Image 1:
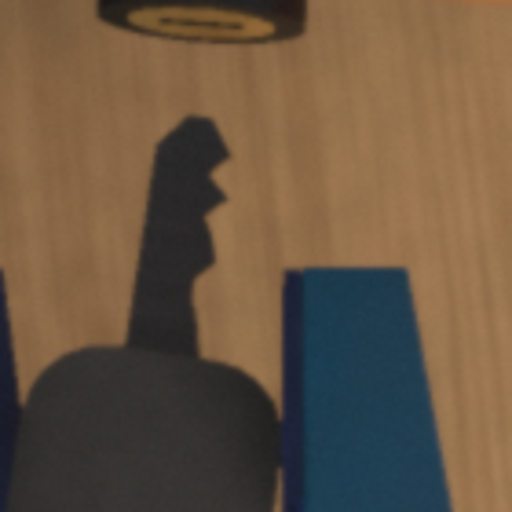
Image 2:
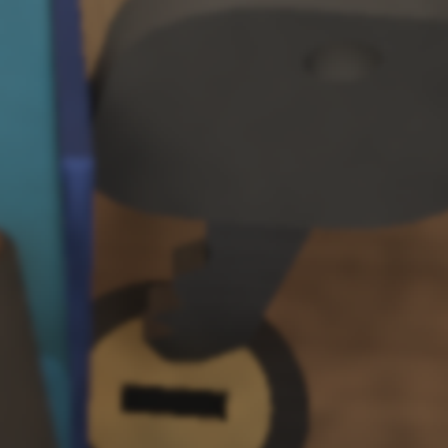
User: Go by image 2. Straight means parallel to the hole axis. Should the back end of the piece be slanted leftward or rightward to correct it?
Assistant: It should be slanted leftward.
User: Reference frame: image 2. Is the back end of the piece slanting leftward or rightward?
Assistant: It slants rightward.
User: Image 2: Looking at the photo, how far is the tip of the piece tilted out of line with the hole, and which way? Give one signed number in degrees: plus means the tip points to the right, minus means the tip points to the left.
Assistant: -5°
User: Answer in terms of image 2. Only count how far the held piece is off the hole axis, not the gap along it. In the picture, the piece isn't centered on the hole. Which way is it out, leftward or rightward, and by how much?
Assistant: Leftward, 0.6 mm
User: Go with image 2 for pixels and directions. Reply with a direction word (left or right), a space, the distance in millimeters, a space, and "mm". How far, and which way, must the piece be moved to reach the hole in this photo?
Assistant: right 0.6 mm
